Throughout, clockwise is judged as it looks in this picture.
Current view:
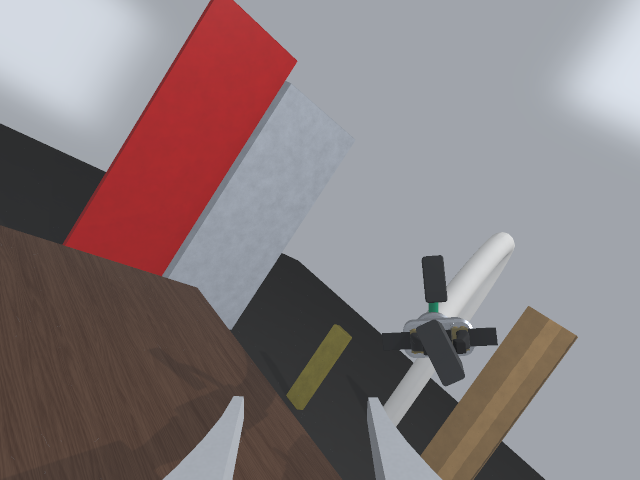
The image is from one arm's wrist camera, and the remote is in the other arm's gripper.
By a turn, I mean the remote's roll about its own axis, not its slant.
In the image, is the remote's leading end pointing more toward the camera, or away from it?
Toward

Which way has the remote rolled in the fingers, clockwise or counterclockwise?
Counterclockwise

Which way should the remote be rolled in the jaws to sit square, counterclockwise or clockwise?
Clockwise
